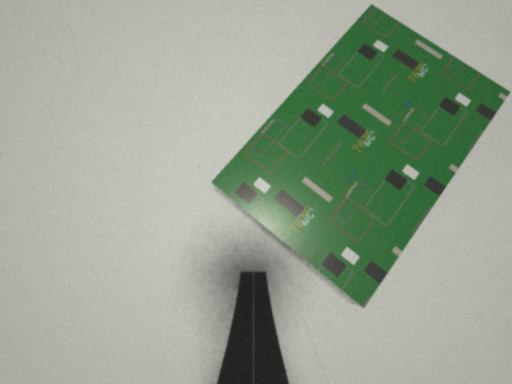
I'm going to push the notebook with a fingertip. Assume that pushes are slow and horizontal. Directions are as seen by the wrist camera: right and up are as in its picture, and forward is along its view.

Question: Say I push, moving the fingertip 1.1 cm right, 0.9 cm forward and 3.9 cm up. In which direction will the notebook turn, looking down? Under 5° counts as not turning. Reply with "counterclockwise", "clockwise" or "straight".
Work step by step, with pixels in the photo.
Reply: The push goes from (253, 276) to (274, 195).
In the photo, it goes mostly up.
The center of mass is at (363, 139).
The push's line passes left of the center of mass.
Pushing up, left of the center of mass, turns it clockwise.
Answer: clockwise

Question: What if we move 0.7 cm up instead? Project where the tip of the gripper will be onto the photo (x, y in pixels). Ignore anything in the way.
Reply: (253, 261)

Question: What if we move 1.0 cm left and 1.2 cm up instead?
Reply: (232, 251)

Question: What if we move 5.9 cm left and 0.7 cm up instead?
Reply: (133, 261)

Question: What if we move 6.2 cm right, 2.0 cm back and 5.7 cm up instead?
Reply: (403, 153)

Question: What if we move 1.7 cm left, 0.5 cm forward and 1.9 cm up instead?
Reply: (219, 236)
